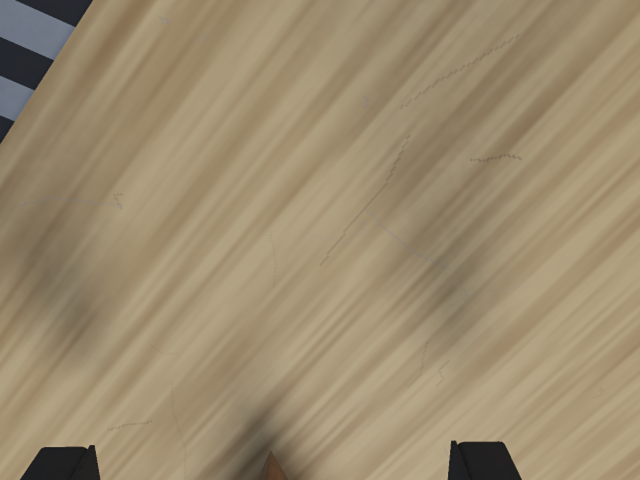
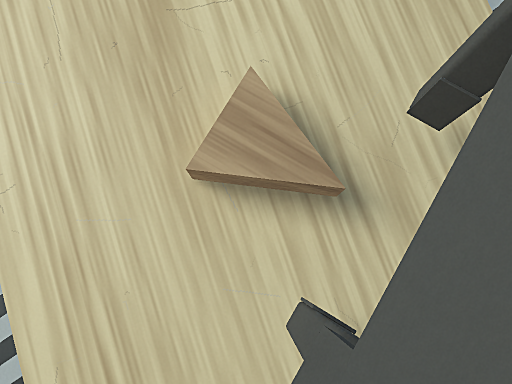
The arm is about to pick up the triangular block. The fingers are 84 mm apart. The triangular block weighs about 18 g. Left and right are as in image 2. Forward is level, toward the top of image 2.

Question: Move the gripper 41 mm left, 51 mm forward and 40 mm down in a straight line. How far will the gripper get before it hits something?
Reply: About 43 mm
